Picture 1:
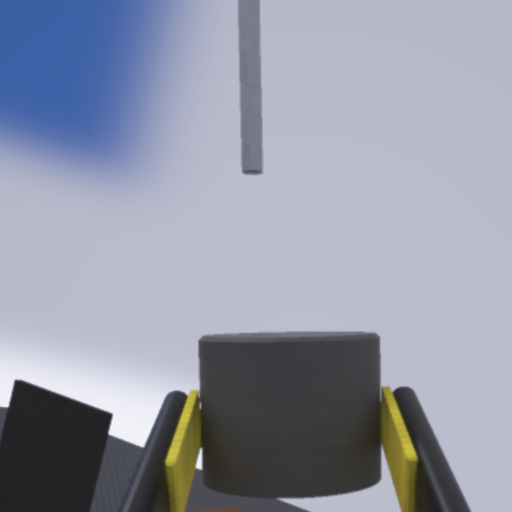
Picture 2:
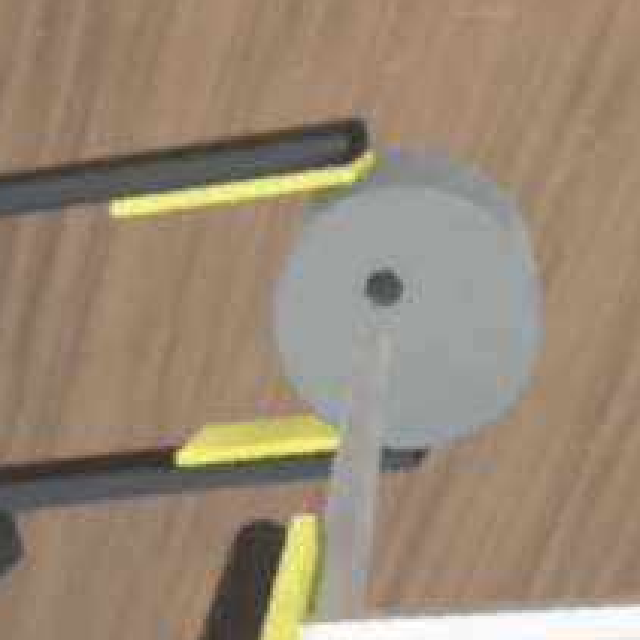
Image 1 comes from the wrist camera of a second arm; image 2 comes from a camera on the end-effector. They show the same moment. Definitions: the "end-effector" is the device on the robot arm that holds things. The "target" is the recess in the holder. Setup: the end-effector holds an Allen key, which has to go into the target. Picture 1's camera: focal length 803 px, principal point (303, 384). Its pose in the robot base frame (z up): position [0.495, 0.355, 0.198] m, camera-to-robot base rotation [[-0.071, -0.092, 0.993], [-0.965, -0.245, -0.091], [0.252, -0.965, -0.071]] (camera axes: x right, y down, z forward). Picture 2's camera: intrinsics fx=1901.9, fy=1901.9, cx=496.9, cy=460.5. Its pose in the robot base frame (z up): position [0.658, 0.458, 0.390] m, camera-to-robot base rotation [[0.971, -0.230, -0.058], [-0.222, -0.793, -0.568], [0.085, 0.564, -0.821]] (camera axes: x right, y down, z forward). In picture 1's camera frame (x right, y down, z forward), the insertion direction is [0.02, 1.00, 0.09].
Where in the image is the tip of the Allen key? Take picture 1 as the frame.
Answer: (252, 173)
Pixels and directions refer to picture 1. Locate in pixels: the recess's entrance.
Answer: (264, 334)
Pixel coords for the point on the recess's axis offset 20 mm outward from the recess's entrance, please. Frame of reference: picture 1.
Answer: (262, 219)
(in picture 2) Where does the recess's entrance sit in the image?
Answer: (383, 289)
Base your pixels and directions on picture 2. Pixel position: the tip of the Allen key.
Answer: (374, 341)
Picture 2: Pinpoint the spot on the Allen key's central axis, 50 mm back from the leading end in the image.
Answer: (349, 515)
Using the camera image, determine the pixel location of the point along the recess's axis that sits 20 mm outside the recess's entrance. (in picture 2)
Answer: (377, 335)
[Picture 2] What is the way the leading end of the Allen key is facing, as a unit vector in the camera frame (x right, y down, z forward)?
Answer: [-0.02, -0.33, 0.94]
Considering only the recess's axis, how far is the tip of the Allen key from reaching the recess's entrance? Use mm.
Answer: 27.8 mm
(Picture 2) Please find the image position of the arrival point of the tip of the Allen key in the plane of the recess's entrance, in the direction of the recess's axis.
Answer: (383, 276)
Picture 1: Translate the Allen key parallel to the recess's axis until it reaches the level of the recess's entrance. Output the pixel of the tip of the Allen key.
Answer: (256, 334)
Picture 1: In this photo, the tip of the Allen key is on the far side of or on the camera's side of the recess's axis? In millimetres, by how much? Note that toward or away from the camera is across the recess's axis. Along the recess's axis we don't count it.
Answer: Far side, 0.3 mm
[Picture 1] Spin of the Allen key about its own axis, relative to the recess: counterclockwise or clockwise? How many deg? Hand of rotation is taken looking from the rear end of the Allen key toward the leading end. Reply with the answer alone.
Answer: Clockwise, 8°
